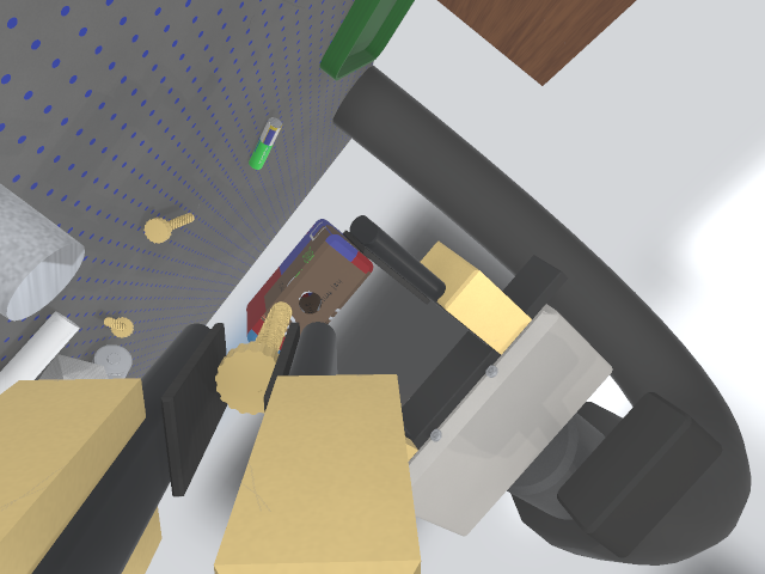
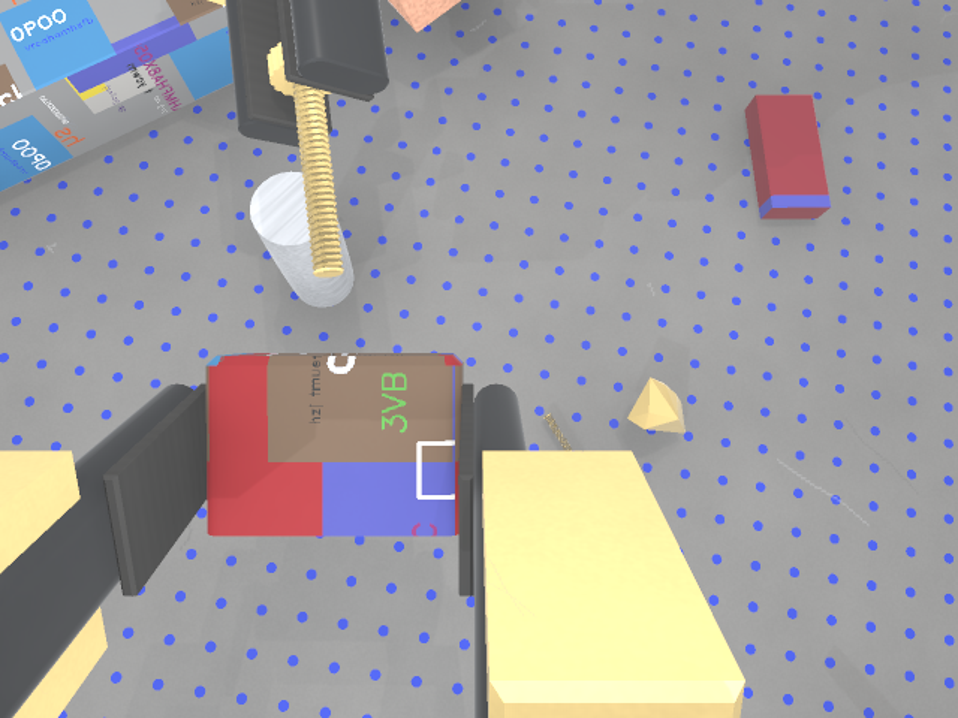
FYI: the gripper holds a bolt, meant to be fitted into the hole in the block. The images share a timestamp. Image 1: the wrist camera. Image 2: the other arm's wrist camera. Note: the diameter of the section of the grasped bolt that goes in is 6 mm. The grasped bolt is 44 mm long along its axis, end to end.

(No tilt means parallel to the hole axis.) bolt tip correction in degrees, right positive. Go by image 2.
-6
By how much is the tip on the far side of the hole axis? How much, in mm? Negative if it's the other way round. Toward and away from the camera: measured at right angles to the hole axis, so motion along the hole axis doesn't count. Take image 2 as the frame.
10
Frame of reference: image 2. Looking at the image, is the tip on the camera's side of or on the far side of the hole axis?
Far side
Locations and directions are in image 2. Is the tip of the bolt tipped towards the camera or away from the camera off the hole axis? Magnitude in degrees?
Towards, 10°
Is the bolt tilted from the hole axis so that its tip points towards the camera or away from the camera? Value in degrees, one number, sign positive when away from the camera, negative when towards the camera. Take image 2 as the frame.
-10
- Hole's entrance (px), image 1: (310, 303)
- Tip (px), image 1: (281, 311)
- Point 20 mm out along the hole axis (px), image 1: (318, 325)
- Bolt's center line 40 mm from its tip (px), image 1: (254, 374)
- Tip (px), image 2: (328, 273)
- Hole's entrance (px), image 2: (341, 354)
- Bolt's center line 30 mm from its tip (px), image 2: (312, 125)
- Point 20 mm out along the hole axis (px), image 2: (340, 241)
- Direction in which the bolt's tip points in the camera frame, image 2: [0.13, 0.98, -0.13]
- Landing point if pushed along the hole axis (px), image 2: (329, 352)
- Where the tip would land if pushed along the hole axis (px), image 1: (278, 295)
